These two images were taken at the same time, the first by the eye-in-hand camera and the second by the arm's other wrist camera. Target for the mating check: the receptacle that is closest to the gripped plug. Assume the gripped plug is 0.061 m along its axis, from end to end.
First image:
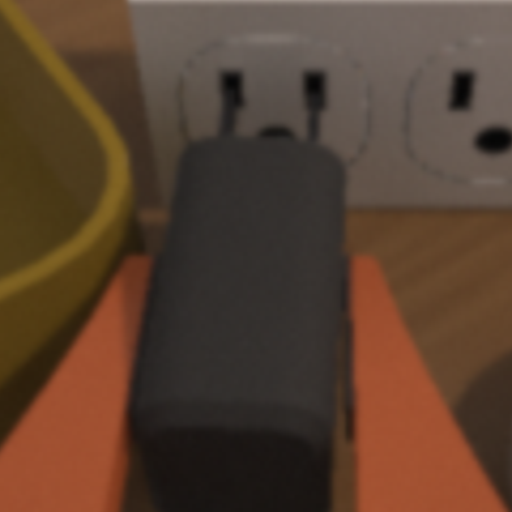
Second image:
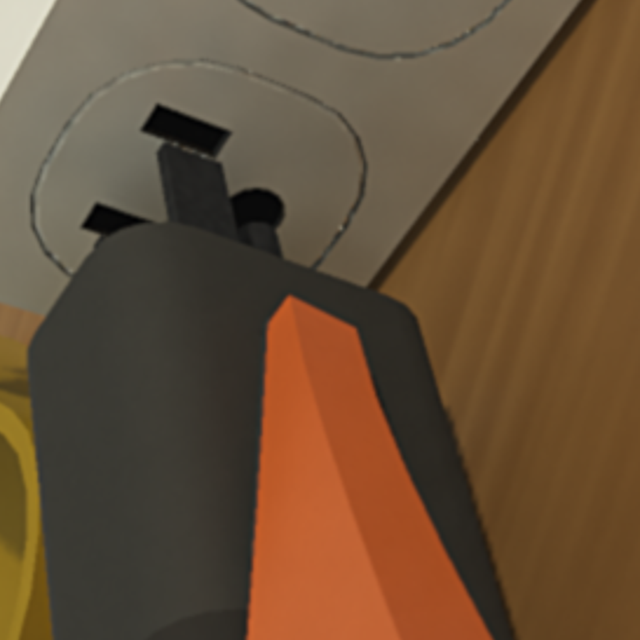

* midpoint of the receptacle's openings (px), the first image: [274, 114]
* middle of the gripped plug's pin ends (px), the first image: [273, 129]
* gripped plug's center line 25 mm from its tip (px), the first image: [260, 257]
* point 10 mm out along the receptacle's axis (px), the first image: [273, 161]
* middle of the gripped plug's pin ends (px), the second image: [202, 218]
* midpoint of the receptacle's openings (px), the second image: [201, 196]
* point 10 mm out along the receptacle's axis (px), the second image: [217, 261]
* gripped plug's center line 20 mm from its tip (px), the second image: [231, 366]
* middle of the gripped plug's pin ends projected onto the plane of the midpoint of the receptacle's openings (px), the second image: [196, 195]
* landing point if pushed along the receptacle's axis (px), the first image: [274, 112]

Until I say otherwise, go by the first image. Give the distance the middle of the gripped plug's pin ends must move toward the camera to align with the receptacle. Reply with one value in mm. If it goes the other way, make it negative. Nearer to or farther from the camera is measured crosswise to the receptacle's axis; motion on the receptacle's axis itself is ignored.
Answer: 0
